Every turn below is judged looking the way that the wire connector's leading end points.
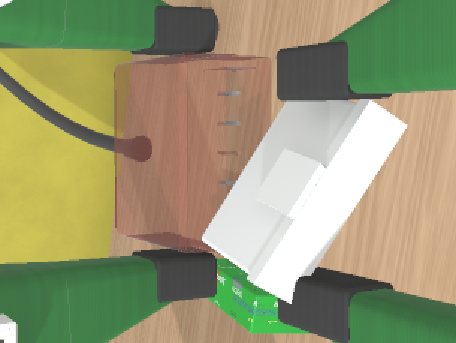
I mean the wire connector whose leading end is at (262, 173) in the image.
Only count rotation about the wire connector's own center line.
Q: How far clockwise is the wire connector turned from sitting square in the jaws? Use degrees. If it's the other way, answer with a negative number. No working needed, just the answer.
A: 28.3
